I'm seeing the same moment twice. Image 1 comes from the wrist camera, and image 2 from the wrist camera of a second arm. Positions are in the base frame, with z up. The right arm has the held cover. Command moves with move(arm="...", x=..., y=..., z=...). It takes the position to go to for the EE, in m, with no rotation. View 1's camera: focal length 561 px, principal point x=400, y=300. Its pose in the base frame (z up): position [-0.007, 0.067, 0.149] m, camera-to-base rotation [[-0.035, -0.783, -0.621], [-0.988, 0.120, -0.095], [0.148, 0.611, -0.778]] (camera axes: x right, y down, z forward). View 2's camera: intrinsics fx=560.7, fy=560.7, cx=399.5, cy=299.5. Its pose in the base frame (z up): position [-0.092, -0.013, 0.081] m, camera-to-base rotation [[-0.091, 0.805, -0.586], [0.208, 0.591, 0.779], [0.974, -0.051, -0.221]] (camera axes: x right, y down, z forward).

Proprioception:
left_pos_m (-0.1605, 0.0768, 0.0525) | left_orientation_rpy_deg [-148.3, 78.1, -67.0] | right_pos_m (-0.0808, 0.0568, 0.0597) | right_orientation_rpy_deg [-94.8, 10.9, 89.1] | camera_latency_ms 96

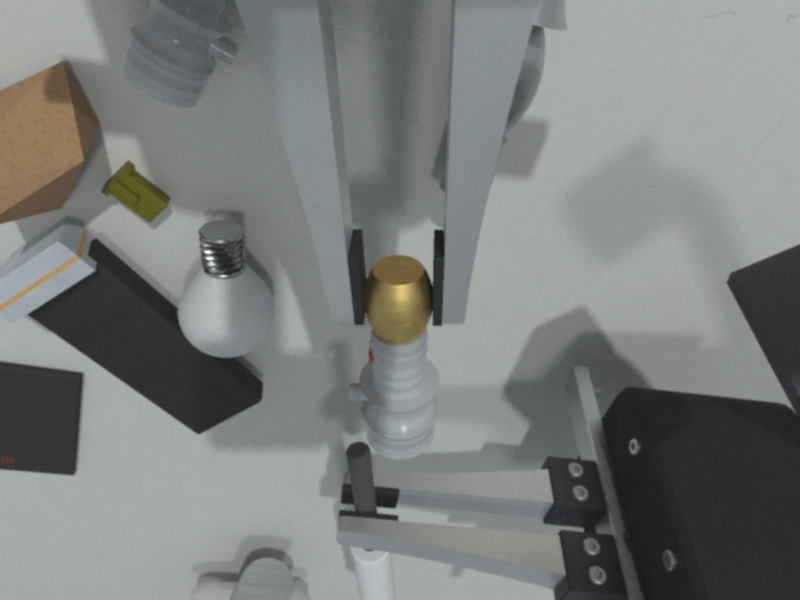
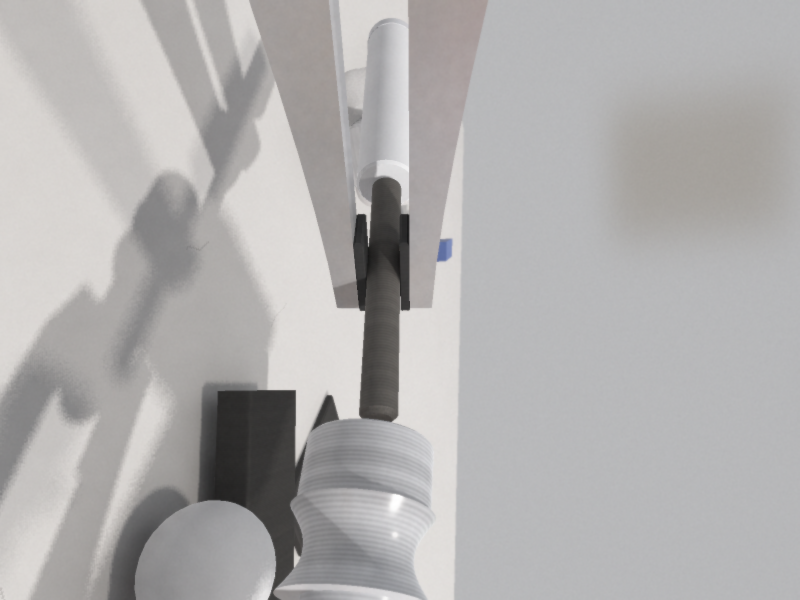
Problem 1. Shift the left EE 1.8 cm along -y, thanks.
move(arm="left", x=-0.1605, y=0.0588, z=0.0525)
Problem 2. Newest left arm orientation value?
[-148.3, 78.1, -67.0]
